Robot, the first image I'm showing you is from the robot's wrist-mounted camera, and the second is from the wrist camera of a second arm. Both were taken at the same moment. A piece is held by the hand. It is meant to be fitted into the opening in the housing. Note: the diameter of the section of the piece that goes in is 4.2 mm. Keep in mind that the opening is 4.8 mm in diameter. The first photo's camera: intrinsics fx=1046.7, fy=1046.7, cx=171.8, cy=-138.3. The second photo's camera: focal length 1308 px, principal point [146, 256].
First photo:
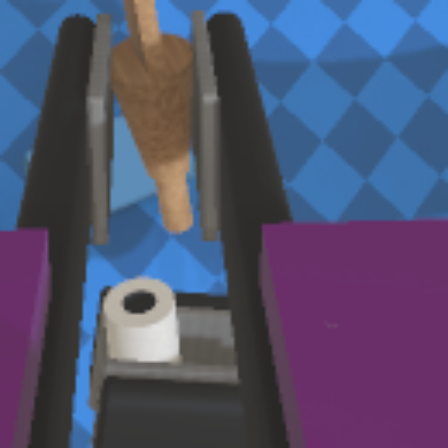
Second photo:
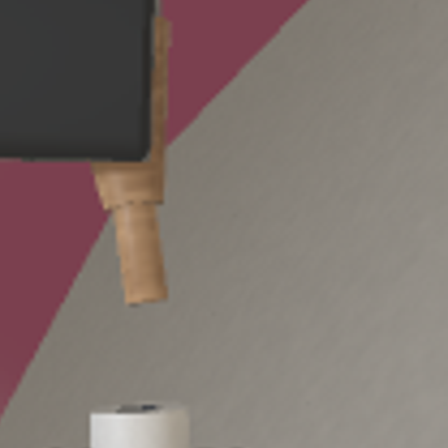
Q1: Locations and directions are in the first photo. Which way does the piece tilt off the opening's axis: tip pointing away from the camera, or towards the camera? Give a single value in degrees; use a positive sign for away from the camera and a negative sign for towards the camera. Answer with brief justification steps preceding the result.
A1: Tip at [178, 222]
30 mm back along its center line: [145, 40]
If it were straight, that would be at [160, 28]
The difference has a component of 8.4 px towards the camera
At about 3.42 px/mm, that's 8.4 / 3.42 = 2.5 mm
Its back end leans asin(2.5 / 30) = 5° that way, so its tip points away from the camera
Answer: 5
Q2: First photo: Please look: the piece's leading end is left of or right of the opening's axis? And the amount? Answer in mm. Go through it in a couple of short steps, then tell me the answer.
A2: Tip at [178, 222], opening at [139, 301]
Gap along the axis ≈ 11.2 mm
Pushed straight in, it lands at [184, 289]
Its miss has a component of 46.1 px right
Scale that way ≈ 7.03 px/mm
Offset = 46.1 / 7.03 = 6.6 mm
Answer: 6.6 mm right
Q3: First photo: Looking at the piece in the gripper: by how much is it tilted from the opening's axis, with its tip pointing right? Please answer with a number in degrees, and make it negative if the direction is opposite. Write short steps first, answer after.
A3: Tip at [178, 222]
30 mm back along its center line: [145, 40]
If it were straight, that would be at [160, 28]
The difference has a component of 16.7 px left
At about 7.66 px/mm, that's 16.7 / 7.66 = 2.2 mm
Its back end leans asin(2.2 / 30) = 4° that way, so its tip points right
Answer: 4
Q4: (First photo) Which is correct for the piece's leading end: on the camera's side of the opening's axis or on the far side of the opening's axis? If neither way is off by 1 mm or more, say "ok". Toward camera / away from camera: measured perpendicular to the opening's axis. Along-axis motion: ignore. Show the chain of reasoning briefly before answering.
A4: The first photo: tip at [178, 222], opening at [139, 301]
The second photo: tip at [147, 302], opening at [138, 408]
Let g be the gap along the axis, d the offset away from the first photo's camera, and s the offset to the right in the first photo
s ≈ 6.6 mm
In the first photo it looks 9.5 mm out along the axis: 0.77 g + 0.64 d - 0.02 s = 9.5
In the second photo it looks 1.4 mm across the axis (right is positive): 1.0 d - 0.02 s = 1.4
Solving: g = 11.2 mm, d = 1.5 mm
Answer: Far side
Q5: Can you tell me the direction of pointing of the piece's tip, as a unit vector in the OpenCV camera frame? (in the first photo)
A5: [0.14, 0.92, 0.37]
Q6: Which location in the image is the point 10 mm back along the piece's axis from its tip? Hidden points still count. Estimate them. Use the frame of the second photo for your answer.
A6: [133, 202]
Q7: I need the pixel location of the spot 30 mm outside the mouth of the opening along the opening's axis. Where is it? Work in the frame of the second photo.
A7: [123, 120]
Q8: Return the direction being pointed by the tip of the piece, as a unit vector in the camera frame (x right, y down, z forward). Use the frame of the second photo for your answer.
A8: [0.13, 0.99, -0.09]
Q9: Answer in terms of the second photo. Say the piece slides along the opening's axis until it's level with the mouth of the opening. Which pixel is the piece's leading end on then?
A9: [153, 415]
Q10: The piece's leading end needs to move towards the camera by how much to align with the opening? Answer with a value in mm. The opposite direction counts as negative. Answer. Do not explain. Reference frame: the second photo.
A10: -6.6
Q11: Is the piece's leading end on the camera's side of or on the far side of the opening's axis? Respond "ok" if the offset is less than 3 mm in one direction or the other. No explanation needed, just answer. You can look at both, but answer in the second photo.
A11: Camera's side
